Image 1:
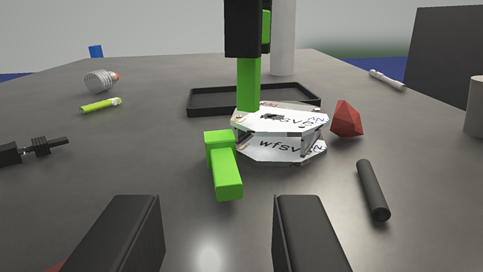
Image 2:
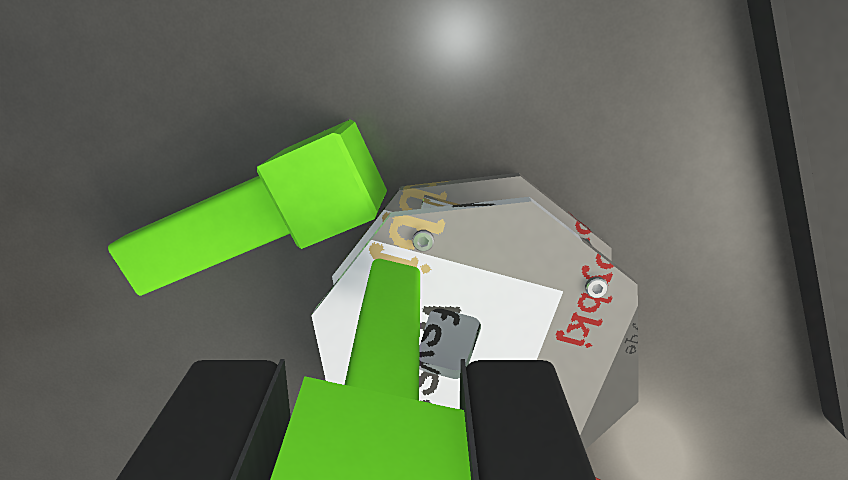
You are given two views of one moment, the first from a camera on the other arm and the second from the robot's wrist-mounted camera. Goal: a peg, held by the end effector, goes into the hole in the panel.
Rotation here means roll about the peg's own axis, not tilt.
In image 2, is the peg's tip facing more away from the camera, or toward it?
Away

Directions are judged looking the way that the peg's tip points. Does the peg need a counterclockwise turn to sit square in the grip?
Yes
